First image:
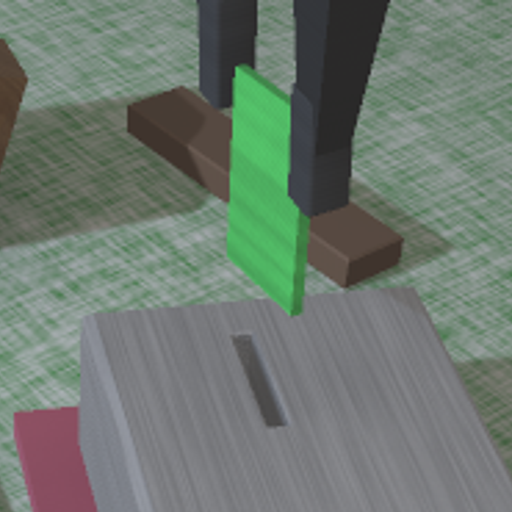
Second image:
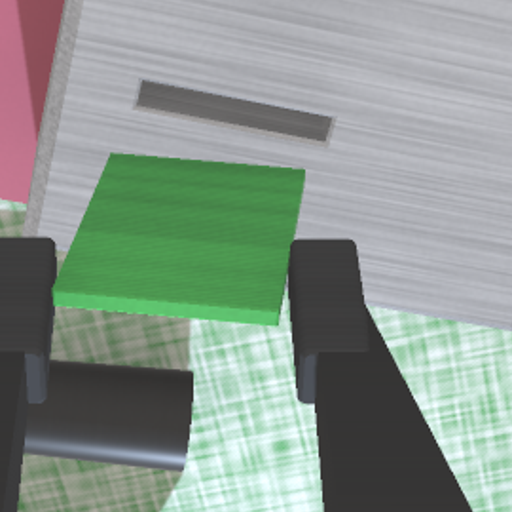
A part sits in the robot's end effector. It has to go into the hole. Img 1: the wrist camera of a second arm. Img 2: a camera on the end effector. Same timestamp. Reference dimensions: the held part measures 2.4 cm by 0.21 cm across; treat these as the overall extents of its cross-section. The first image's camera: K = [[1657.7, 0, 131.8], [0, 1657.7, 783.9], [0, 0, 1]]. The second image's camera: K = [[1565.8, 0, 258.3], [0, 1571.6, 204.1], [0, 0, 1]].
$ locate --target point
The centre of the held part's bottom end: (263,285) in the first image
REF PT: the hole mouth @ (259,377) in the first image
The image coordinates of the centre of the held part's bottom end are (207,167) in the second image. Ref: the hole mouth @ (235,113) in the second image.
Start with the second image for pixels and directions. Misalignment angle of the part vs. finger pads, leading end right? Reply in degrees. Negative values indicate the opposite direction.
9
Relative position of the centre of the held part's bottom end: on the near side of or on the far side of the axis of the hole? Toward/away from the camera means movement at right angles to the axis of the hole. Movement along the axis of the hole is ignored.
near side
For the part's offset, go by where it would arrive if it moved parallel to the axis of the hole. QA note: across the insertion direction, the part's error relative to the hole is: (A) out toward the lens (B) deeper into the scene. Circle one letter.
A
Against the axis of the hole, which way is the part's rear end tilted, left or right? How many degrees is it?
left, 9 degrees
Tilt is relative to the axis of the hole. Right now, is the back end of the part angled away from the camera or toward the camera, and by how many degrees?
Toward the camera, 2 degrees
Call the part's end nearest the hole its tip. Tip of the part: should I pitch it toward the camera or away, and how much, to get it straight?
Toward, 2°
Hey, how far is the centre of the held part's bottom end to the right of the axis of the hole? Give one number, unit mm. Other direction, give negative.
-3.8
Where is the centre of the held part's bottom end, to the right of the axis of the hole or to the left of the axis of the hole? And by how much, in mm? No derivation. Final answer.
left, 3.8 mm
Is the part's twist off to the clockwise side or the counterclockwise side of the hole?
counterclockwise
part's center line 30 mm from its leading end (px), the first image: (274,103)
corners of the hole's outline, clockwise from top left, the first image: (231,333), (252,331), (289,423), (267,425)
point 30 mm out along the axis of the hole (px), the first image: (278,223)
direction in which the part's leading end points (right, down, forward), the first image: [0.00, 0.74, 0.67]
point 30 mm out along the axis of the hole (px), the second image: (242,233)
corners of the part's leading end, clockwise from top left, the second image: (111,151), (305,168), (304,183), (111,167)
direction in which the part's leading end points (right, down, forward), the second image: [0.11, -0.48, 0.87]
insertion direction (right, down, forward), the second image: [-0.04, -0.51, 0.86]
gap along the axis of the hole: 15.9 mm
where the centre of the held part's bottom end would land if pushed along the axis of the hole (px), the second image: (205,107)
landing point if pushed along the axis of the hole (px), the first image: (254,363)
